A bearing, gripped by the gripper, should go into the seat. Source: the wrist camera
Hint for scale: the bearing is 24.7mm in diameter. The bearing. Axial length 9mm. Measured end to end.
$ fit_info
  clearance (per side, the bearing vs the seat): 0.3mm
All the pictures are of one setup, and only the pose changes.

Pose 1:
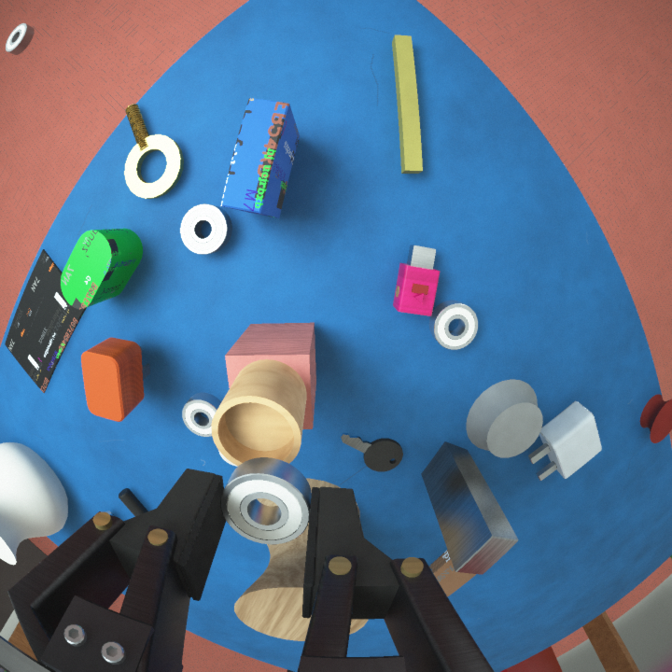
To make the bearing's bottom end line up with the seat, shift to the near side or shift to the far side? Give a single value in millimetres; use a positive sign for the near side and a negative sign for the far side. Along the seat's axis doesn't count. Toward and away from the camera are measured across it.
6.5

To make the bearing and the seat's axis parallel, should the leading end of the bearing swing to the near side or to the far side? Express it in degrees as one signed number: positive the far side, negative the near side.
-9

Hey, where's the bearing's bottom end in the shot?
(269, 493)

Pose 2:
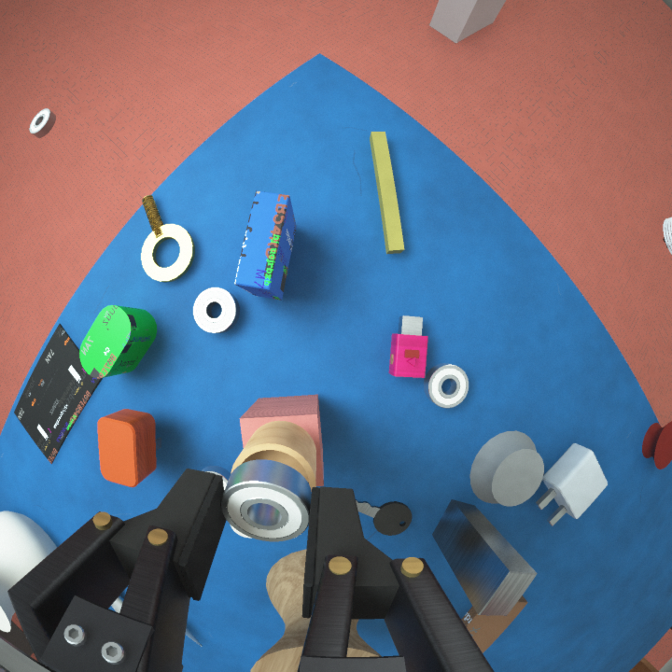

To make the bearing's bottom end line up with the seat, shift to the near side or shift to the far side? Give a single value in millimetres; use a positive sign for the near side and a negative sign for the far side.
-6.0

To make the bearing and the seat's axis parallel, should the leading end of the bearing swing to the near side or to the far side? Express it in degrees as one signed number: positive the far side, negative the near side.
17

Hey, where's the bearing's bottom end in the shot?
(269, 492)

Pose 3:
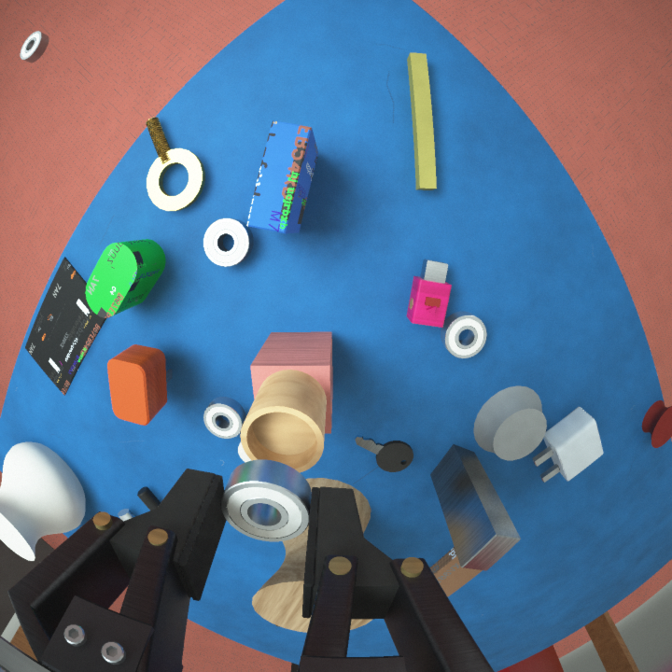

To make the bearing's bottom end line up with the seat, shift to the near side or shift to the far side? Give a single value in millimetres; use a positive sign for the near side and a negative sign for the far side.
0.0

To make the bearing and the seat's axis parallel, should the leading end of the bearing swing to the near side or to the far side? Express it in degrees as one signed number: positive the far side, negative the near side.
0

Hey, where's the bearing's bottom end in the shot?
(269, 492)
